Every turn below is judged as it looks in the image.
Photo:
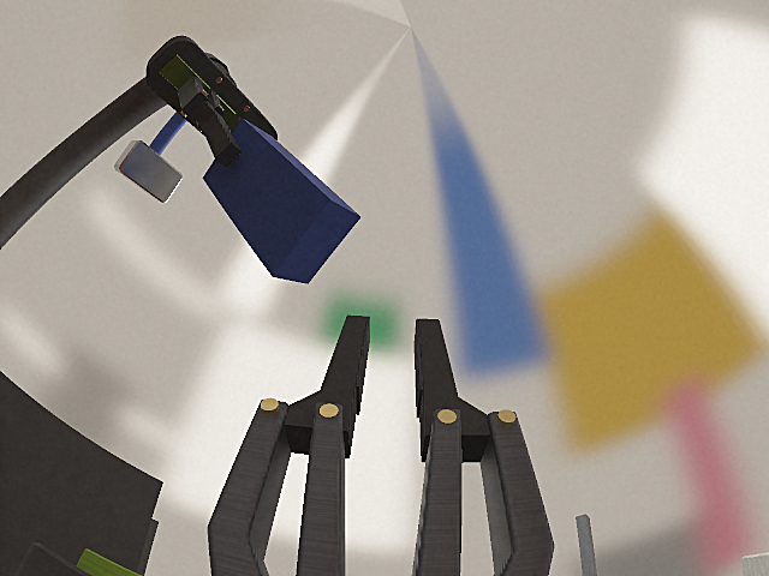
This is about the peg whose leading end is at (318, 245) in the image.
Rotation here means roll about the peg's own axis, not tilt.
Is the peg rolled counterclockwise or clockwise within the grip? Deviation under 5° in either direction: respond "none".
counterclockwise
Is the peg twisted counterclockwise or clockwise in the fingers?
counterclockwise
